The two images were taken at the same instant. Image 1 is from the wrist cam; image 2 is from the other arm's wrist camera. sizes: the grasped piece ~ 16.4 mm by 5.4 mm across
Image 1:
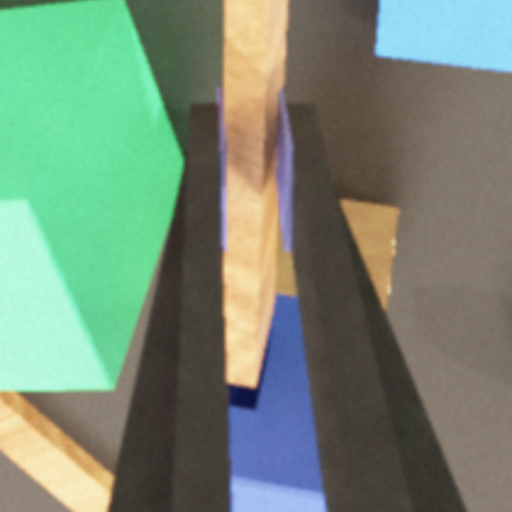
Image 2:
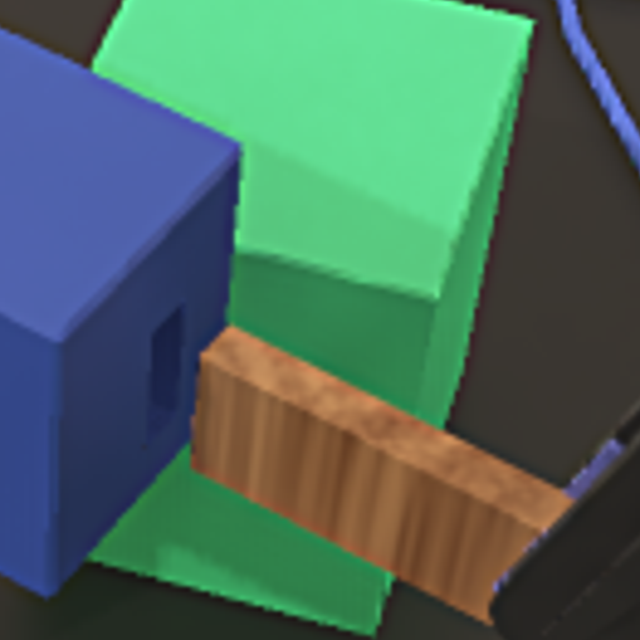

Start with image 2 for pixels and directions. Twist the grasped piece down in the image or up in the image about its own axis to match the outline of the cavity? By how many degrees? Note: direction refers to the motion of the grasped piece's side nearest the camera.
0°

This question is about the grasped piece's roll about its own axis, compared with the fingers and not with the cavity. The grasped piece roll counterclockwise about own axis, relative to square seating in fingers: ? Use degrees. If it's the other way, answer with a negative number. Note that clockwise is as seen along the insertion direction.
-13
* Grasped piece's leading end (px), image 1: (248, 343)
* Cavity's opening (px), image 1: (247, 364)
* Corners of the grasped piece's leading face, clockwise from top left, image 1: (241, 302), (273, 307), (255, 388), (221, 381)
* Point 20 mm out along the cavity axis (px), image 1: (249, 279)
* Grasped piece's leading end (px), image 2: (207, 396)
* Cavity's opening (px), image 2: (165, 375)
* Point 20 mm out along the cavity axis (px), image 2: (333, 461)
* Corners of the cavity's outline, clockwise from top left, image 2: (185, 297), (176, 414), (145, 449), (152, 333)
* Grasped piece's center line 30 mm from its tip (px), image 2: (465, 529)
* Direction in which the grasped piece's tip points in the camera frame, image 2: [-0.83, -0.47, 0.30]
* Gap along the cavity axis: 5.1 mm
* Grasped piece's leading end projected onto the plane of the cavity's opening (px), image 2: (165, 375)
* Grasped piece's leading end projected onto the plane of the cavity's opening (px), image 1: (247, 364)

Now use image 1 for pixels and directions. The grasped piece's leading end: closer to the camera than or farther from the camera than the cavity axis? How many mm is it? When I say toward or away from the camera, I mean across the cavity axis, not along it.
0.0 mm
